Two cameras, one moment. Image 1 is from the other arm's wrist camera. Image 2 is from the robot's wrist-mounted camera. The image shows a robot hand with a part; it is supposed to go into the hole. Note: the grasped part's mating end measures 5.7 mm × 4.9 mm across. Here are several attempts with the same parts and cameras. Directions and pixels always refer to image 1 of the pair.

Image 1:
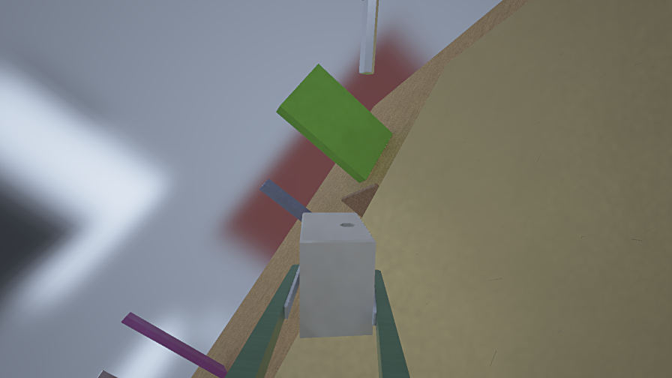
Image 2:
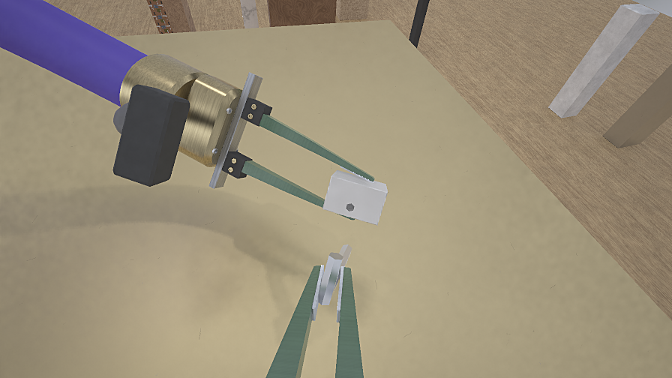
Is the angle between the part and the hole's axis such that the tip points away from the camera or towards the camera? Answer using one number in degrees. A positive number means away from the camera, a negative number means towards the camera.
5

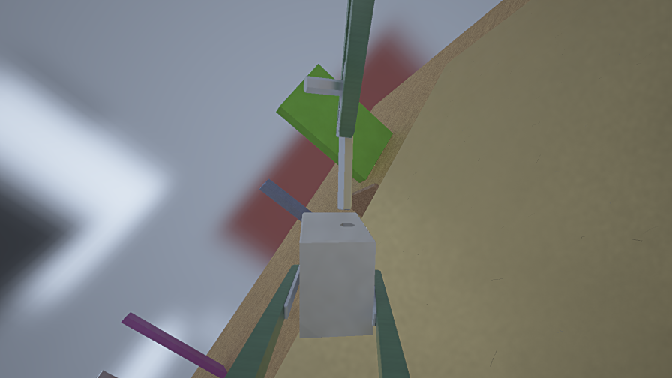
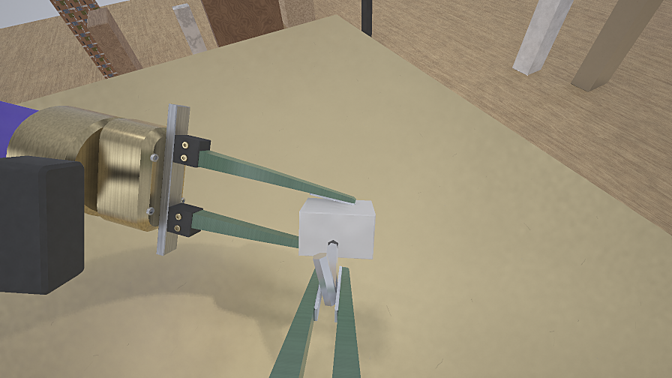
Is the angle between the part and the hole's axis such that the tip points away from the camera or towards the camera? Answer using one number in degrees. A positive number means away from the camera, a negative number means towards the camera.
-2
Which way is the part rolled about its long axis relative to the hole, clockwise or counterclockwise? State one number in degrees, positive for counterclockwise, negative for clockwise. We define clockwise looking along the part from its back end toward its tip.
15

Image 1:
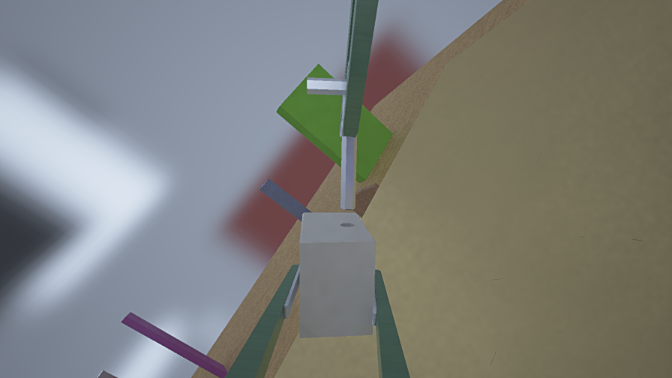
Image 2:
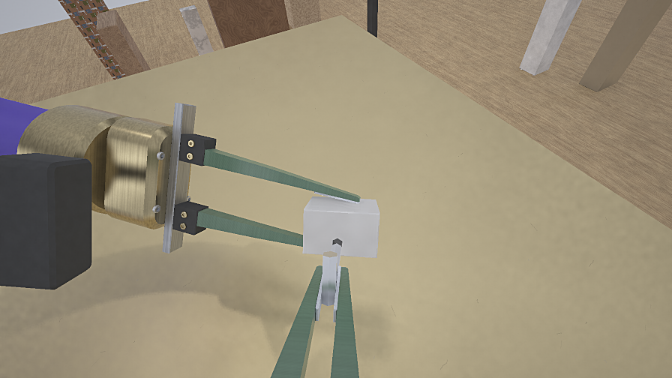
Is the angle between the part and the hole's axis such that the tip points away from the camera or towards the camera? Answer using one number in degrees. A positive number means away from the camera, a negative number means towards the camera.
0
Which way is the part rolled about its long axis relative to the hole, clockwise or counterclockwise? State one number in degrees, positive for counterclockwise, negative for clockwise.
0
